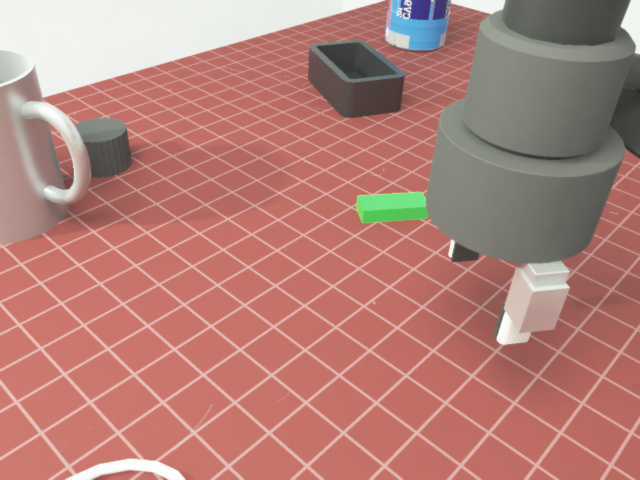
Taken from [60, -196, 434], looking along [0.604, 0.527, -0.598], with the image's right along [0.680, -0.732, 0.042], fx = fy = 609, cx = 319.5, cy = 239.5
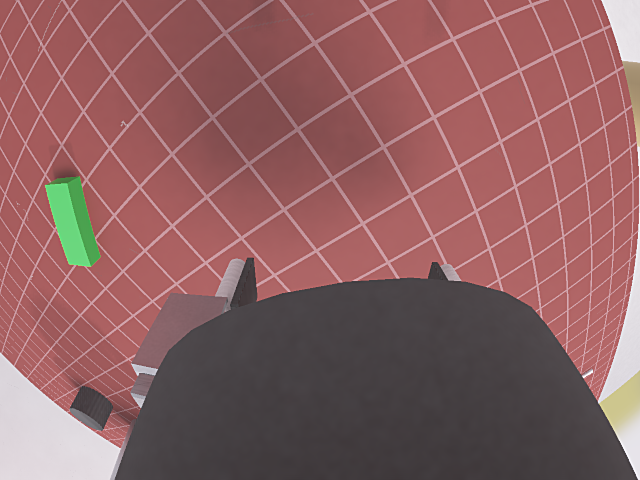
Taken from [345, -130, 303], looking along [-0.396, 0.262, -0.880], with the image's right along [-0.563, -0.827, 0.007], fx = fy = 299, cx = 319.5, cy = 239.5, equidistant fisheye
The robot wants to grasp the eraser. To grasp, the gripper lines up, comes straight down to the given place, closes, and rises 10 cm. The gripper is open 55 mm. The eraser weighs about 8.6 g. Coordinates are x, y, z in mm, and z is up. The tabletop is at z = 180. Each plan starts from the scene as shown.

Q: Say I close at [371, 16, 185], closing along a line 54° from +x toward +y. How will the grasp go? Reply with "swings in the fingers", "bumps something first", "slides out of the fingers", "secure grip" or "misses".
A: secure grip

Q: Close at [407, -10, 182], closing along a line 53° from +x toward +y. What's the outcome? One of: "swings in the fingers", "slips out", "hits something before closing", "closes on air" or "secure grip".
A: closes on air

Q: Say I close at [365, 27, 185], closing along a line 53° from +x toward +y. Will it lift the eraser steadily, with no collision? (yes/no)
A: yes
